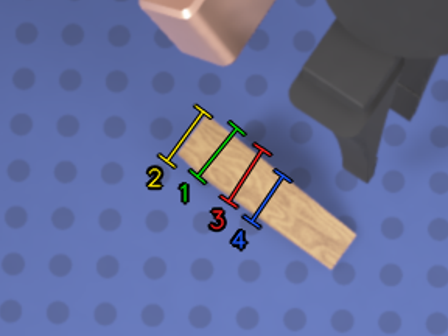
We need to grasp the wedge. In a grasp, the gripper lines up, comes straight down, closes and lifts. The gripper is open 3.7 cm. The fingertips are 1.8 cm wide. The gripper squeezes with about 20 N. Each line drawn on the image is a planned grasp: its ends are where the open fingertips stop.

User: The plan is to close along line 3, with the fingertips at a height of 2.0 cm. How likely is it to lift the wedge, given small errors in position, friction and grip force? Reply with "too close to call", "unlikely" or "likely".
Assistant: likely
